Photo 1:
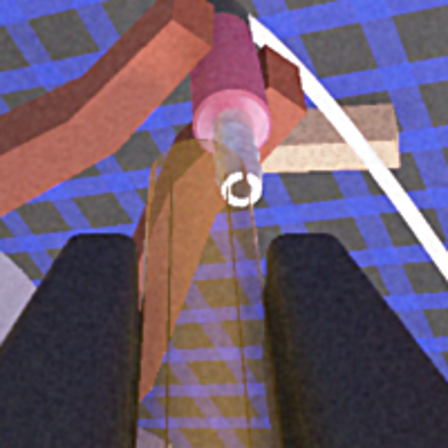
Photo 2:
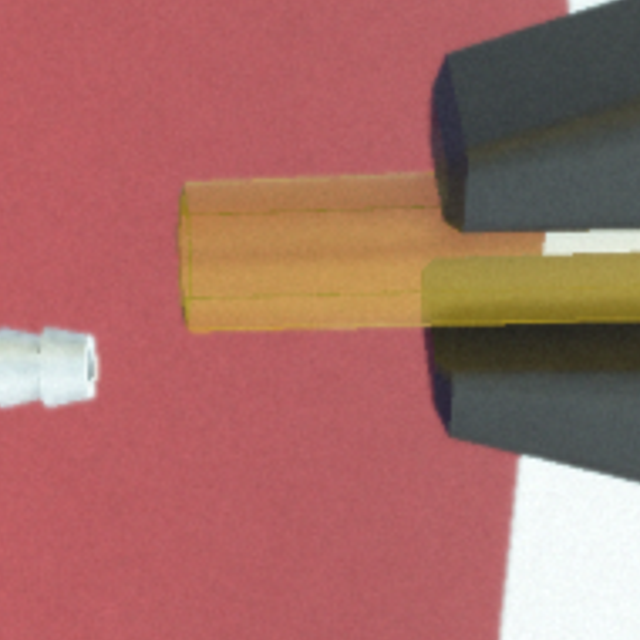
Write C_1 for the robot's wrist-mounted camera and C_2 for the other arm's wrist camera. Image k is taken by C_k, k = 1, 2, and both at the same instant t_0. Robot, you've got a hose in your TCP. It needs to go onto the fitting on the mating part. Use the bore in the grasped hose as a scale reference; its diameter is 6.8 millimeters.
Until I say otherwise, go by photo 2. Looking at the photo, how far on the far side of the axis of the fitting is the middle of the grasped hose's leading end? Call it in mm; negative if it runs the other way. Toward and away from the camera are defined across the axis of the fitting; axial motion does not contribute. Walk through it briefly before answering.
Photo 2: leading end at (185, 257), fitting at (90, 366)
Photo 1: leading end at (198, 180), fitting at (241, 189)
Let g be the gap along the axis, d the offset away from photo 2's camera, and s the offset downward in photo 2
s ≈ -8.6 mm
In photo 2 it looks 7.6 mm out along the axis: 0.99 g + 0.16 d + 0.01 s = 7.6
In photo 1 it looks -1.5 mm out along the axis: 0.6 g - 0.59 d + 0.54 s = -1.5
Solving: g = 7.4 mm, d = 2.2 mm
Answer: +2.2
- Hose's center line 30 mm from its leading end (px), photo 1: (206, 407)
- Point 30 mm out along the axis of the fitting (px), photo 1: (269, 390)
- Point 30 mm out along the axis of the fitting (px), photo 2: (479, 363)
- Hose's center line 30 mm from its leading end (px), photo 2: (575, 245)
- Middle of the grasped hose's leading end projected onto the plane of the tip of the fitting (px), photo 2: (93, 258)
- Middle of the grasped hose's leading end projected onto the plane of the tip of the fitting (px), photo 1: (196, 145)
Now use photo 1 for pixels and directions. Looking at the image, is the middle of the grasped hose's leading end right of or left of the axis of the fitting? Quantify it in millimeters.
Left, 5.1 mm
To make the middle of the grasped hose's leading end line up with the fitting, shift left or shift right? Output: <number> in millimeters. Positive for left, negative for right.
-5.1
